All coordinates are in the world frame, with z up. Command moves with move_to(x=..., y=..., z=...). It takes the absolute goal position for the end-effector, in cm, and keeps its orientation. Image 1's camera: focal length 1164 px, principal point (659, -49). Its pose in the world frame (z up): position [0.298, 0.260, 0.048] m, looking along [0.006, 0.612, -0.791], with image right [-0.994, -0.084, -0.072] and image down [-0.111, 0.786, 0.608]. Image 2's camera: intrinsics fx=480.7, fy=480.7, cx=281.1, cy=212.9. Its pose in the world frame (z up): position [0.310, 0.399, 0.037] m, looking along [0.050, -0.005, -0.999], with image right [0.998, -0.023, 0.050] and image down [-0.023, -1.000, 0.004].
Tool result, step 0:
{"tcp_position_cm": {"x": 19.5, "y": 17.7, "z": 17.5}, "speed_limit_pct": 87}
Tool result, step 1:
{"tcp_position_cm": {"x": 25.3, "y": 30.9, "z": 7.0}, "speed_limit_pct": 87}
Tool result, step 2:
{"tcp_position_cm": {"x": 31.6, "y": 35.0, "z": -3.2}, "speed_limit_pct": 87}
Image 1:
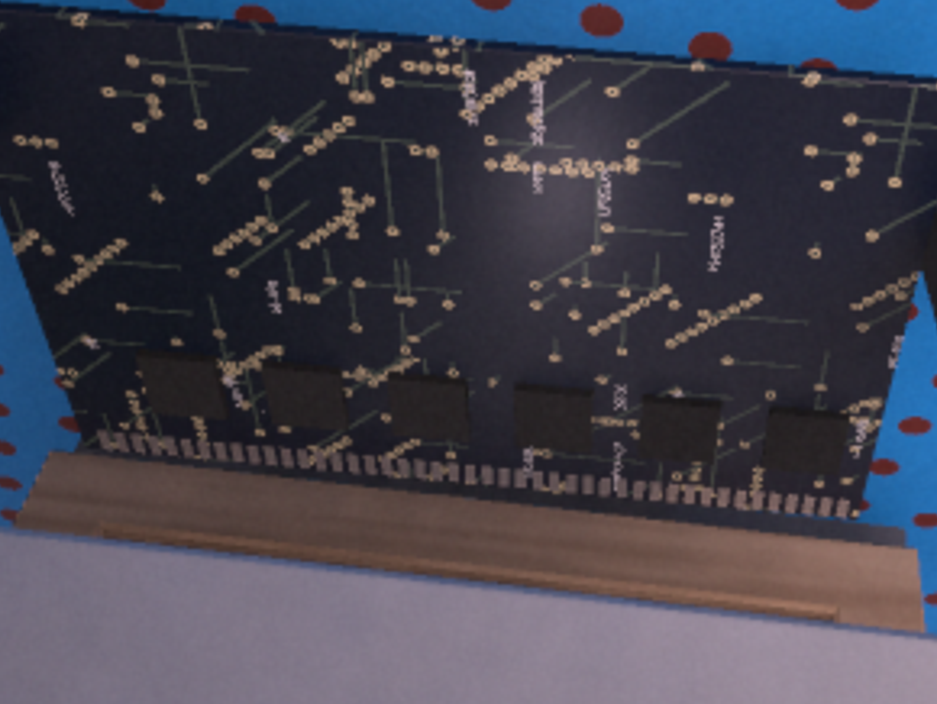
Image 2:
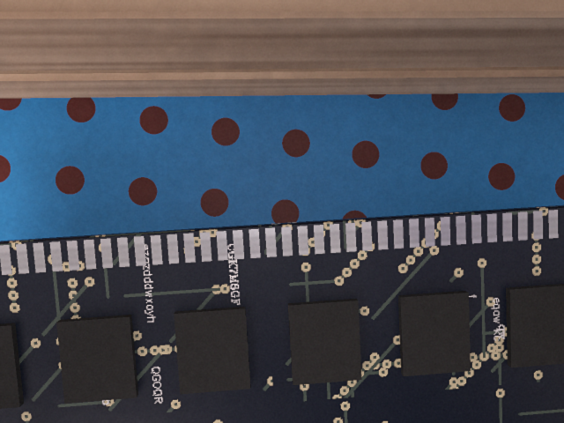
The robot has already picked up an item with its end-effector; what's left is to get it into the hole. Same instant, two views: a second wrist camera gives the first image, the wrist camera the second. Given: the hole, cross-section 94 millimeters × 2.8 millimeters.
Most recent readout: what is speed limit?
87%
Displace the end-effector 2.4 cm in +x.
move_to(x=34.0, y=35.0, z=-3.2)
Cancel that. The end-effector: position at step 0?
{"x": 19.5, "y": 17.7, "z": 17.5}
